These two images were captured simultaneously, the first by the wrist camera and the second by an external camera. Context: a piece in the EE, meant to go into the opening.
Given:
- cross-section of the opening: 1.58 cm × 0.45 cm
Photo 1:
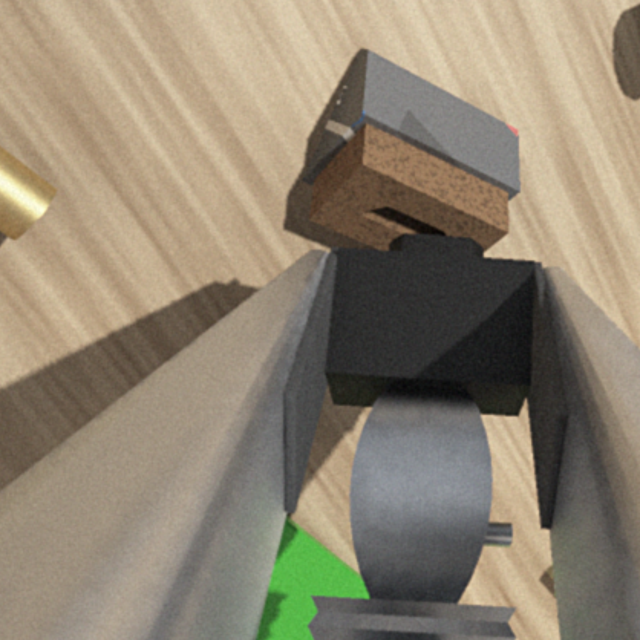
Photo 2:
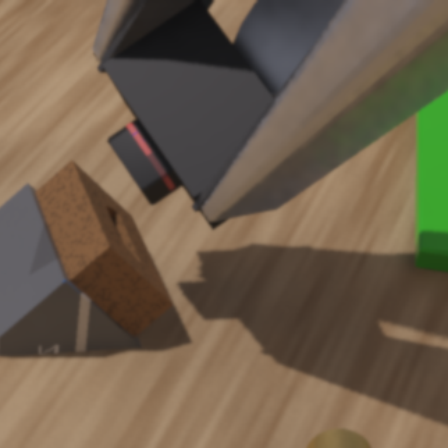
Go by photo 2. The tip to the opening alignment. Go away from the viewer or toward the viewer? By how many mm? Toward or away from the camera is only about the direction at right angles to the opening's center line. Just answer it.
away, 5 mm
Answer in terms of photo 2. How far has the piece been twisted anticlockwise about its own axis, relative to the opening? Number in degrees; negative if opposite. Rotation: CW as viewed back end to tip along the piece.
32.5
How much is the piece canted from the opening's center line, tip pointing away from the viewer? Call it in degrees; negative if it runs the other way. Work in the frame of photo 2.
-9.6
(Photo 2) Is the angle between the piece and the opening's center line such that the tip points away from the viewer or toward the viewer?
toward
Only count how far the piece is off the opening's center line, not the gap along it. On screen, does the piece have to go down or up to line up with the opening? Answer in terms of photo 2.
Down
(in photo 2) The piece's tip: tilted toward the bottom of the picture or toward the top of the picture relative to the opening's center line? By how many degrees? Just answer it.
up, 6.4°
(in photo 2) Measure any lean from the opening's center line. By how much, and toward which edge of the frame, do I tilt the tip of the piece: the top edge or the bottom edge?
6.4° toward the bottom edge
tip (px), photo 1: (437, 239)
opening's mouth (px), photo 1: (410, 226)
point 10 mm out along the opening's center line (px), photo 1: (407, 277)
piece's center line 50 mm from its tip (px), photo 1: (415, 580)
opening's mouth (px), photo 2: (121, 230)
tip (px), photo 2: (126, 169)
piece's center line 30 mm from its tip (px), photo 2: (282, 63)
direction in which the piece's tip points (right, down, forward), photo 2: [-0.83, 0.56, 0.06]
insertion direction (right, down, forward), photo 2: [-0.75, 0.62, 0.24]
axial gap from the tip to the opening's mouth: 8 mm
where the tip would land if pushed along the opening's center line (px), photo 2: (89, 201)
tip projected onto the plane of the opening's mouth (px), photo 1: (438, 199)
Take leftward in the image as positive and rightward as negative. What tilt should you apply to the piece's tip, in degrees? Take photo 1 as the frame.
1.8°
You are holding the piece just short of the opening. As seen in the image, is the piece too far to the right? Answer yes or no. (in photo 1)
Yes
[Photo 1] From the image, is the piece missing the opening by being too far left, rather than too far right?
No
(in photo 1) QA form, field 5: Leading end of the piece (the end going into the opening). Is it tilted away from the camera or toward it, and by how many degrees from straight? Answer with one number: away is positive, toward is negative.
-11.3°
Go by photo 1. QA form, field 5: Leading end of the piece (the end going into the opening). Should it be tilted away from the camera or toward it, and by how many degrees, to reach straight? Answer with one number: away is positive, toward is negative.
11.3°
